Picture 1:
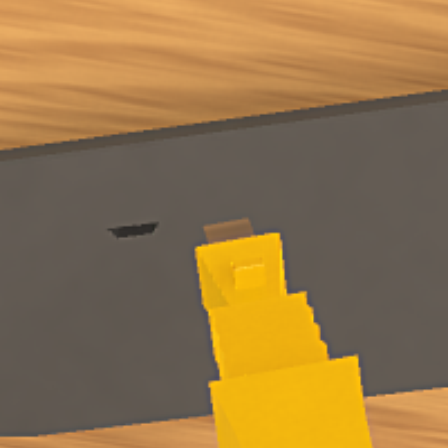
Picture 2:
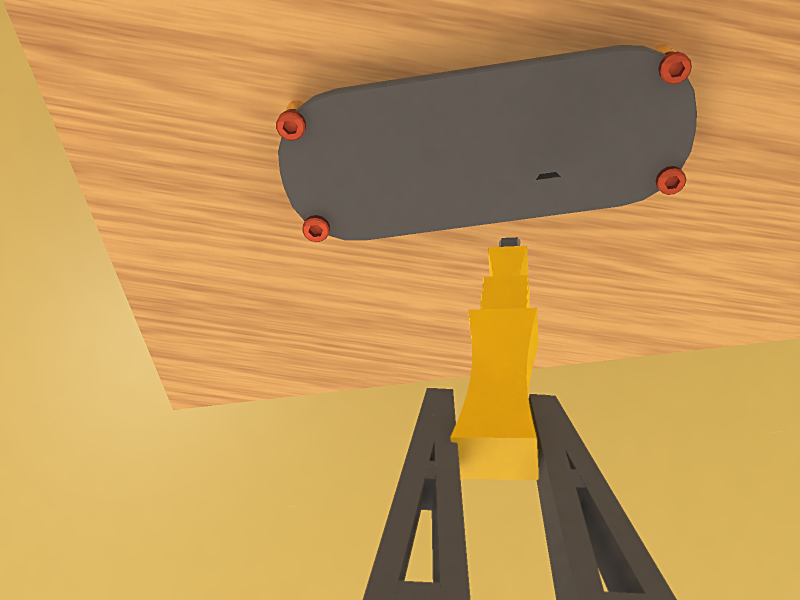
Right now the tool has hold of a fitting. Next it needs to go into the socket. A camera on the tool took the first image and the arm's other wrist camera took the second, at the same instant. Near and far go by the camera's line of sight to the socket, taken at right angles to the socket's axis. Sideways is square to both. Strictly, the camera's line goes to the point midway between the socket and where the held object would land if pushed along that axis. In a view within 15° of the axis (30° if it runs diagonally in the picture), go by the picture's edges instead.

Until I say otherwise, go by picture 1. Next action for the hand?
Tilt the fitting's rear end 8° left, pivoting on its tip. Shift the fitting 9.7 mm left and 9.0 mm farther from the camera. Then push it straight in.
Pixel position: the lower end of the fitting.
(226, 225)
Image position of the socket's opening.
(134, 231)
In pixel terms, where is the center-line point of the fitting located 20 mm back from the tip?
(259, 326)
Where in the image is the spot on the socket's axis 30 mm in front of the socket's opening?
(125, 384)
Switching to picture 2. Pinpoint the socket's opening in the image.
(548, 175)
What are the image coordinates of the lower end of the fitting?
(509, 238)
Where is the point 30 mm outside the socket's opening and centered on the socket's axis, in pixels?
(570, 235)
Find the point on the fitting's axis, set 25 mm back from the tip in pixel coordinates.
(505, 301)
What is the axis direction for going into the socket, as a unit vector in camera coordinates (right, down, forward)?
[0.01, -0.53, 0.85]
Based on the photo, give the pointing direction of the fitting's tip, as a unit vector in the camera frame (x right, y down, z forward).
[0.15, -0.55, 0.82]
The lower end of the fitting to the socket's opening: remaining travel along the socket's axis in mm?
14.5 mm
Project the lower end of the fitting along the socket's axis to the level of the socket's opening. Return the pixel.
(503, 210)
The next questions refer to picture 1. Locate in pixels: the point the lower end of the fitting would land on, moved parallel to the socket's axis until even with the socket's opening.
(223, 159)
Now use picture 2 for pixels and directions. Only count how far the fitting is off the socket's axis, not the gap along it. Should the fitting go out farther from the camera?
No
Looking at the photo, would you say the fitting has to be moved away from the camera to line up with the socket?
No
